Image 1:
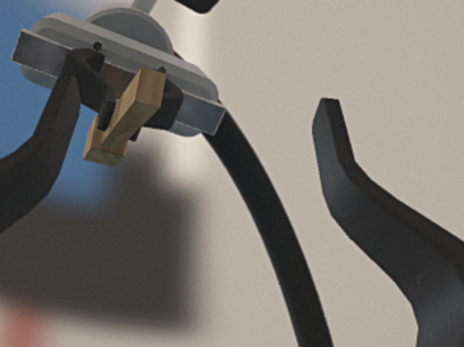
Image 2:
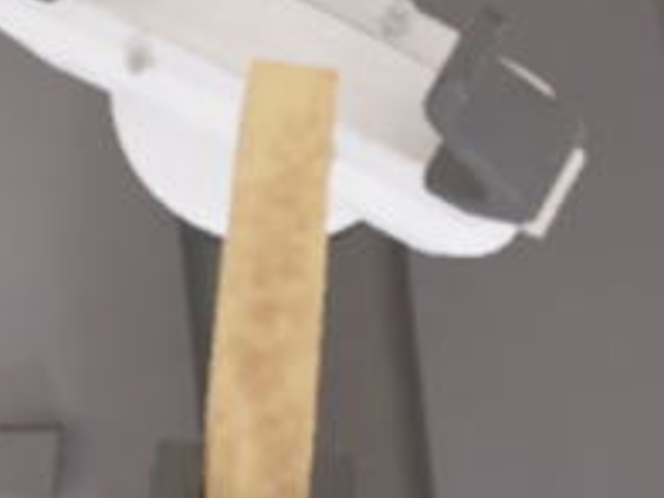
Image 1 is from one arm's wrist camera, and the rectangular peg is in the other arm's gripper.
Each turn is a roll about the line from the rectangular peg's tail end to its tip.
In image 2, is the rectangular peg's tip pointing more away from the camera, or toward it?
Away

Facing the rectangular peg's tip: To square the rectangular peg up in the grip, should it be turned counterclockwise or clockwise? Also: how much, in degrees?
5° clockwise
